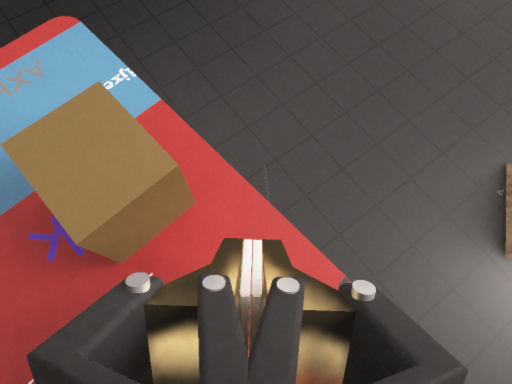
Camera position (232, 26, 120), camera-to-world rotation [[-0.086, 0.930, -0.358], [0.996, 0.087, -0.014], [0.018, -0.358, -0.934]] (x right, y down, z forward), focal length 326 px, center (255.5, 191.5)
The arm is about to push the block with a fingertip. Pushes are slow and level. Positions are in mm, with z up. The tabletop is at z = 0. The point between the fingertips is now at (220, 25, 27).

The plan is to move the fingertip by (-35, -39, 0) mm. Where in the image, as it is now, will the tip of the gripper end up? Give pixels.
(139, 149)

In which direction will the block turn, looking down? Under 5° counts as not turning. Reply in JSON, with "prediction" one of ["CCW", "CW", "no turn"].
{"prediction": "CCW"}

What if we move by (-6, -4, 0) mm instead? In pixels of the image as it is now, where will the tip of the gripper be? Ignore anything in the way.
(240, 252)

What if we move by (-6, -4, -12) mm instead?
(240, 258)
